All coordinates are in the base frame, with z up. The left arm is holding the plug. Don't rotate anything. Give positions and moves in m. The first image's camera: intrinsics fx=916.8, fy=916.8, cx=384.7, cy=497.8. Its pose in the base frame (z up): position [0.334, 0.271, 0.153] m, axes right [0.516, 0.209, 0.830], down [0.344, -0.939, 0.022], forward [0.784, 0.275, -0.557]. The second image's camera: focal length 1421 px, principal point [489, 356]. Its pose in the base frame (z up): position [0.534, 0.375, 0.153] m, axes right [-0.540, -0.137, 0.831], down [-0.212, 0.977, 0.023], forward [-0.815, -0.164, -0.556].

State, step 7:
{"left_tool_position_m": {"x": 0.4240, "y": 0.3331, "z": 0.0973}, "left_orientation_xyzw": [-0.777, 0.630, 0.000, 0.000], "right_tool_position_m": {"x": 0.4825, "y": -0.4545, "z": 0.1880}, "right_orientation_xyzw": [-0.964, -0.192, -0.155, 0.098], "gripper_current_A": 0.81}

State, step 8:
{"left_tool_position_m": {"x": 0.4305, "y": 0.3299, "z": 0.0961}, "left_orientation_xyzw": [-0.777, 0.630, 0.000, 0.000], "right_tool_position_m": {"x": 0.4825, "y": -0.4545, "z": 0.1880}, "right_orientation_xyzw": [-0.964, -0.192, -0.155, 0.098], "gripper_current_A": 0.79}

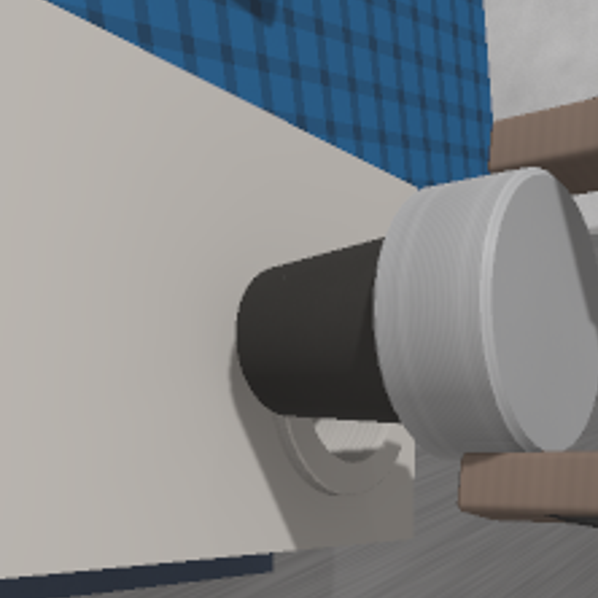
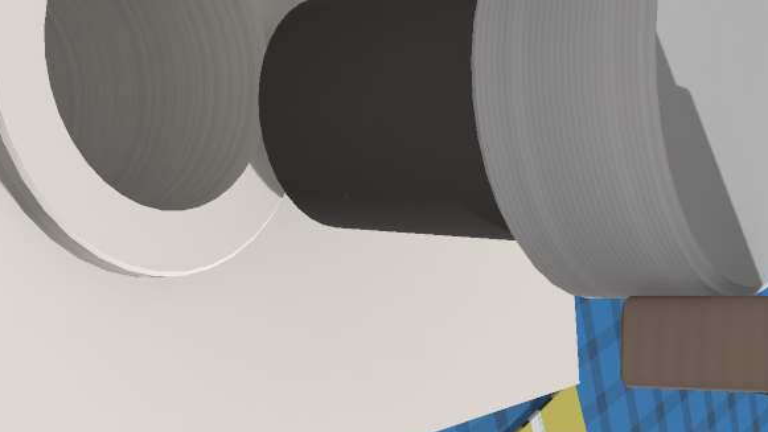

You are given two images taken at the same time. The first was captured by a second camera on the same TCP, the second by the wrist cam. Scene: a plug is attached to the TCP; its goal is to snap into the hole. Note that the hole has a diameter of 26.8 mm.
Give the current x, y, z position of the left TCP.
{"x": 0.4305, "y": 0.3299, "z": 0.0961}

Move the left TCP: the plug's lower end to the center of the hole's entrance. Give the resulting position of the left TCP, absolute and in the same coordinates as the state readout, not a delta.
{"x": 0.4516, "y": 0.3326, "z": 0.0941}

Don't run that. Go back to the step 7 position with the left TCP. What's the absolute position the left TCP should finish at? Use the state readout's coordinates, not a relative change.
{"x": 0.4240, "y": 0.3331, "z": 0.0973}
